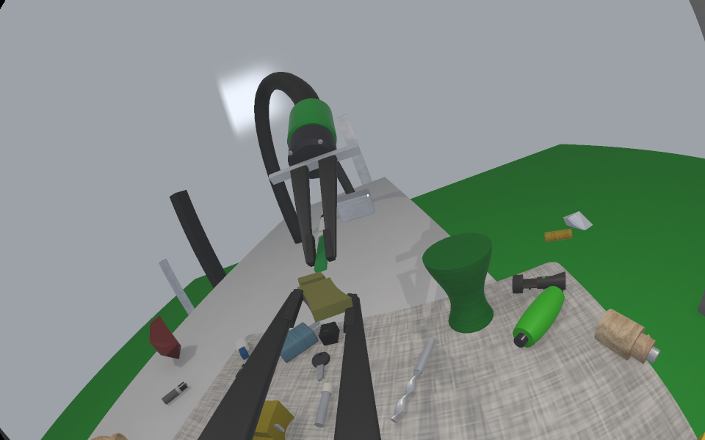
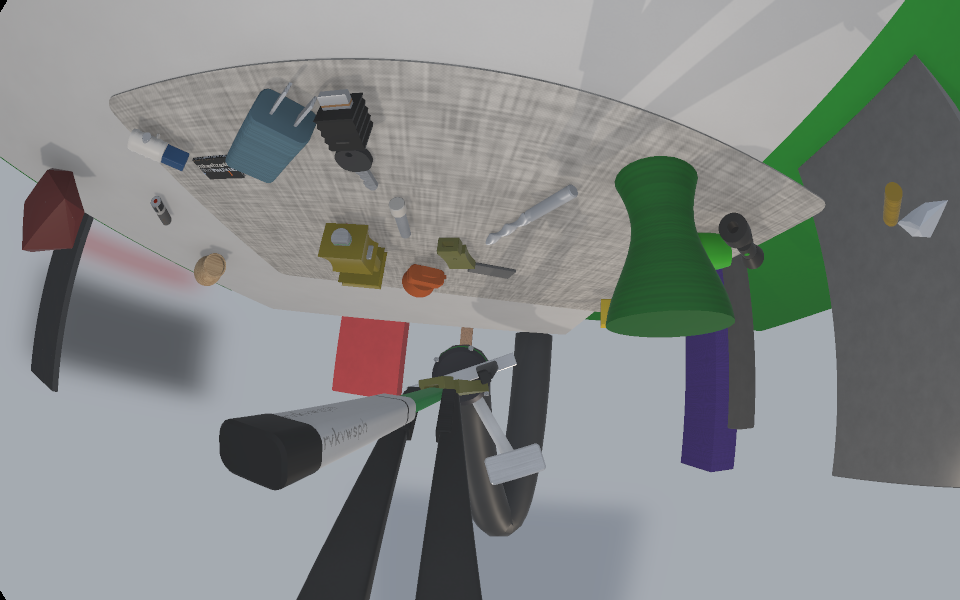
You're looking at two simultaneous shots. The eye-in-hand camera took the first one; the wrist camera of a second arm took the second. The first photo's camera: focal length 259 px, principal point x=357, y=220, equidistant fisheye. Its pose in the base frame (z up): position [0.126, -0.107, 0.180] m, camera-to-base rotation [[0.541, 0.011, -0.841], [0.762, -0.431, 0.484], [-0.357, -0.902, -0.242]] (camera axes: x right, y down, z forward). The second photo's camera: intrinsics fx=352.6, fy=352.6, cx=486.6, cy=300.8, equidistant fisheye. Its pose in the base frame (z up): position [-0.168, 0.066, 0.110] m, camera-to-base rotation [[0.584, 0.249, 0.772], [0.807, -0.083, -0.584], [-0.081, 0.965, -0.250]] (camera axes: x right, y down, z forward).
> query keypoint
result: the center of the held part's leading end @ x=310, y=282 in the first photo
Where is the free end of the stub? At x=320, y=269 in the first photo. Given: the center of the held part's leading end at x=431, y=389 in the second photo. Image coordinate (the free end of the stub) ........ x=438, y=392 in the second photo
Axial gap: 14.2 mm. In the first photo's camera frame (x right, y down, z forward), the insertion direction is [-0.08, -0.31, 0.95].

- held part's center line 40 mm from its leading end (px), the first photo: x=331, y=307
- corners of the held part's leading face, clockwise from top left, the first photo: x=297, y=278, x=320, y=271, x=323, y=286, x=301, y=293
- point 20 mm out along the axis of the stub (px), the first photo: x=319, y=283
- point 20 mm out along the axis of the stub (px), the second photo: x=445, y=389
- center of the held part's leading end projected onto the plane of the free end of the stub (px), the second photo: x=425, y=391
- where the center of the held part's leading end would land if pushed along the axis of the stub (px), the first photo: x=312, y=272

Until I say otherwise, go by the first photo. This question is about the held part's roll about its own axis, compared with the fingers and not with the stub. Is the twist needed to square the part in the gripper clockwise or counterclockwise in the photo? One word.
clockwise

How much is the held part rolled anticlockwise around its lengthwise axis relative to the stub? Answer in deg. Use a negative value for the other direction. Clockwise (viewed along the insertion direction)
-15

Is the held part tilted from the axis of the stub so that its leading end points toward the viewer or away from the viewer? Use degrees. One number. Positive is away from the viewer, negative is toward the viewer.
13

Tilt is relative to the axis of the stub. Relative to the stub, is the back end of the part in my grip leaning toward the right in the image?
Yes

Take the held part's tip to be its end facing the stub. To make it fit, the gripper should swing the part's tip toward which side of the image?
Right

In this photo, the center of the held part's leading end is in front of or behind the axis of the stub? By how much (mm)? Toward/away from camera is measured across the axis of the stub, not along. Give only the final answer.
behind, 3.4 mm

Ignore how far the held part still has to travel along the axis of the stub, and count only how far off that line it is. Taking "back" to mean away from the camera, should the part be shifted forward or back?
forward

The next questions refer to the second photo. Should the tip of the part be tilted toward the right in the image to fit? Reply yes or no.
yes

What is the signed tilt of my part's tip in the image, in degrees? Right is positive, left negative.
-23°
